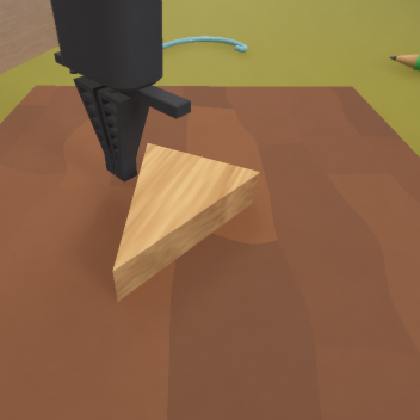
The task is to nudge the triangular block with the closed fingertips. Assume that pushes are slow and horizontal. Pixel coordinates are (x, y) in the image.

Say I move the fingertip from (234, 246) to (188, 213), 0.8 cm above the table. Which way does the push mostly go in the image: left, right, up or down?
left

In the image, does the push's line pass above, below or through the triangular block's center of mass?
Through it

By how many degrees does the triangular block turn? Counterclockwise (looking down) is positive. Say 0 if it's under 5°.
0
